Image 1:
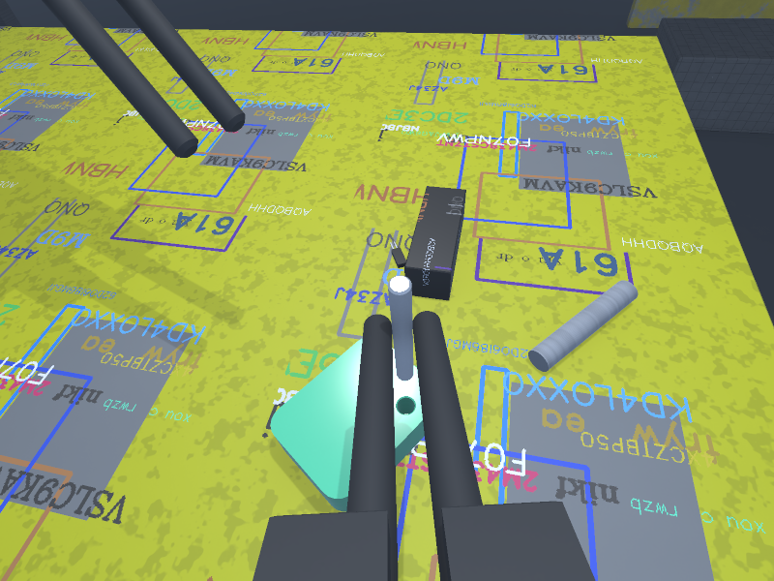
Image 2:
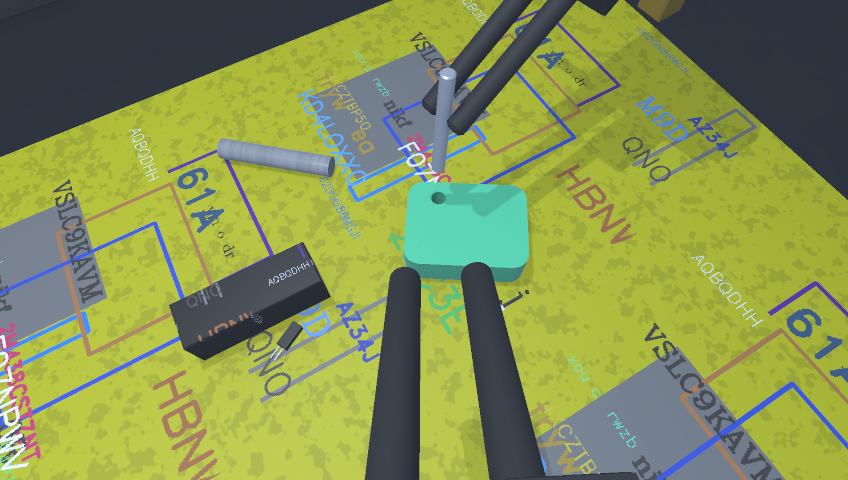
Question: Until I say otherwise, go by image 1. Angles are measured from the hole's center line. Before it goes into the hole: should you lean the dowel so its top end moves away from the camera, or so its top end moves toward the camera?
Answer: away
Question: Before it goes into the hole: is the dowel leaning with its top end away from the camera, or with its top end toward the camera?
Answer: toward
